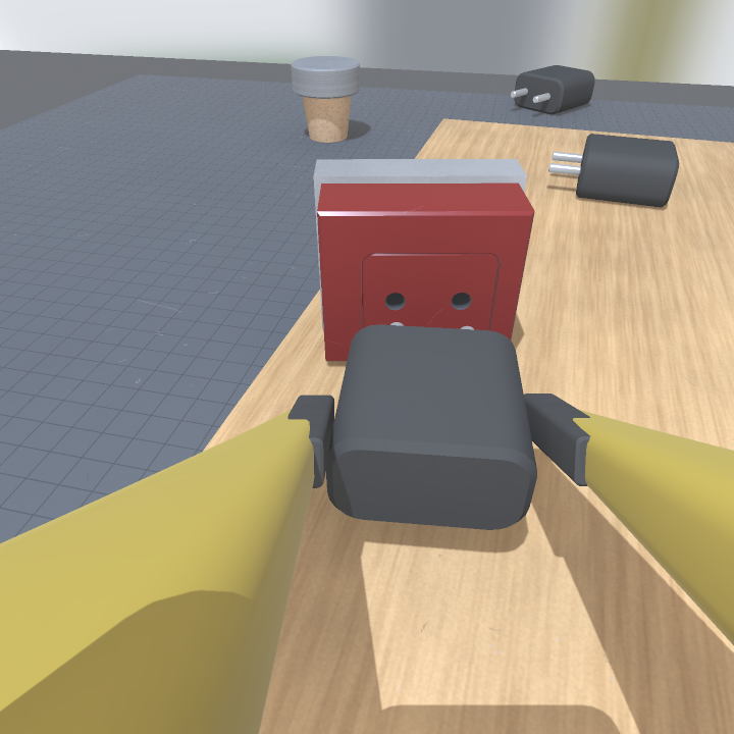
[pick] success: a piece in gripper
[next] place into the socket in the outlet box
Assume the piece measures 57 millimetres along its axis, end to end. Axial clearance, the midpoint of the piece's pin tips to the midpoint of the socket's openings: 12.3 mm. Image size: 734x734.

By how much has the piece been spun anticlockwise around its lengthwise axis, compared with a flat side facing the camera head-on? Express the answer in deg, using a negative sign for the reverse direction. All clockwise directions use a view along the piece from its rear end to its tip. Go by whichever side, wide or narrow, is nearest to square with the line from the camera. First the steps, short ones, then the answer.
Across its tip, its midline runs from [389, 327] to [474, 332]
Square to the camera, that would run from [389, 329] to [474, 330]
So it's rolled about 3° clockwise
Answer: -3
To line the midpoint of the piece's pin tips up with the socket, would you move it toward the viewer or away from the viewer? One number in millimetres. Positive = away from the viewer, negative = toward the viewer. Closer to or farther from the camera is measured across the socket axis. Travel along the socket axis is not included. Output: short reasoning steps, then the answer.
Tip at [431, 329], socket at [428, 301]
Gap along the axis ≈ 12.3 mm
Pushed straight in, it lands at [427, 305]
Its miss has a component of 4.2 px away from the viewer
Scale that way ≈ 2.93 px/mm
Offset = 4.2 / 2.93 = 1.4 mm
Answer: -1.4
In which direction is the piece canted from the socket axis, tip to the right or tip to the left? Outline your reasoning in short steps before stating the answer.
Tip at [431, 329]
50 mm back along its center line: [428, 464]
If it were straight, that would be at [454, 468]
The difference has a component of 24.9 px to the left
At about 4.92 px/mm, that's 24.9 / 4.92 = 5.1 mm
Its rear end leans asin(5.1 / 50) = 6° that way, so its tip points to the right
Answer: Right
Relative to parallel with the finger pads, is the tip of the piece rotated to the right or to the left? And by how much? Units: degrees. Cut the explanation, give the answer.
6 degrees right
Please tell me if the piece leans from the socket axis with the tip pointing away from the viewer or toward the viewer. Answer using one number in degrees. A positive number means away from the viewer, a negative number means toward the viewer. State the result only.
2
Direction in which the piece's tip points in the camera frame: [0.10, -0.60, 0.80]
